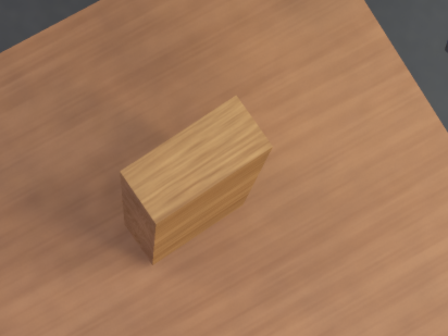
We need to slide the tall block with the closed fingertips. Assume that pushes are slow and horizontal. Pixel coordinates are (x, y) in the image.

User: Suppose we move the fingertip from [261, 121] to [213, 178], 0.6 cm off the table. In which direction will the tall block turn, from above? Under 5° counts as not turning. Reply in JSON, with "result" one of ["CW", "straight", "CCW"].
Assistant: {"result": "straight"}
